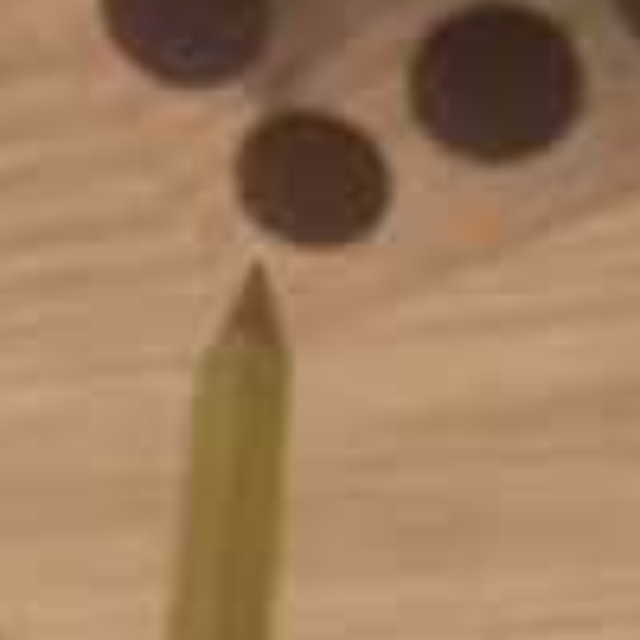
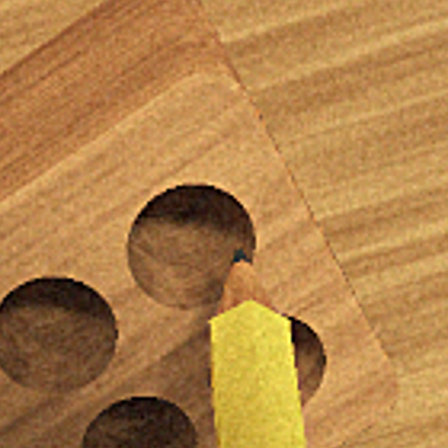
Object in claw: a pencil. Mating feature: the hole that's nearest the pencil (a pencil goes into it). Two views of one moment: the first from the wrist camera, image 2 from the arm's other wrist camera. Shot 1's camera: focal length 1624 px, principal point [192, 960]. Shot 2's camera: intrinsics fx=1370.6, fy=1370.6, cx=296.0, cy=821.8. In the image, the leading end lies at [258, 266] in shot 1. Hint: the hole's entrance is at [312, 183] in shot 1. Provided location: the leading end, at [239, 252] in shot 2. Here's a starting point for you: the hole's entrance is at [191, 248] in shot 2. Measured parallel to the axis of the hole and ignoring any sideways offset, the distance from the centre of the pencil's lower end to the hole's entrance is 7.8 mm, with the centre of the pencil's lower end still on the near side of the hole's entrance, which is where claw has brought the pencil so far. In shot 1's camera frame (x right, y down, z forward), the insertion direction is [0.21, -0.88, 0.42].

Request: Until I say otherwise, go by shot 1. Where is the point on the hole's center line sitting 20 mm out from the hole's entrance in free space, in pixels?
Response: [272, 329]
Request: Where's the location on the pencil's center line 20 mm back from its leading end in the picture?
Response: [245, 402]
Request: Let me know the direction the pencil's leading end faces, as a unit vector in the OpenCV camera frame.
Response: [0.08, -0.85, 0.52]
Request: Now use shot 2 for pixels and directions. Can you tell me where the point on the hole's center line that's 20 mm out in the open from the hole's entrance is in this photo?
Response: [225, 335]
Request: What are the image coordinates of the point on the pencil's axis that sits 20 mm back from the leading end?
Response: [250, 358]
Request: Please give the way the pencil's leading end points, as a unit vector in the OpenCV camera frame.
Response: [-0.09, -0.82, 0.57]
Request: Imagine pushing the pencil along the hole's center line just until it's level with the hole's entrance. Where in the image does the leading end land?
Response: [225, 220]
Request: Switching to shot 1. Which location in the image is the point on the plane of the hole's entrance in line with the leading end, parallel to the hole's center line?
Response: [273, 211]
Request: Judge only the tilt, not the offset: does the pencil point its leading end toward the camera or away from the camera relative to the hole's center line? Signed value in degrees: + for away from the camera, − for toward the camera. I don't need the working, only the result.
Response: 7
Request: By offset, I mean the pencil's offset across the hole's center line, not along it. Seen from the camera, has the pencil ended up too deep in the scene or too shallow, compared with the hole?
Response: Too deep
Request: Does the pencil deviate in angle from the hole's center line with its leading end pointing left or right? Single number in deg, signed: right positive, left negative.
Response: -7
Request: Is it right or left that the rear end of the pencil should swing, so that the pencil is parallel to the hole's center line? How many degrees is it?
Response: 7 degrees left
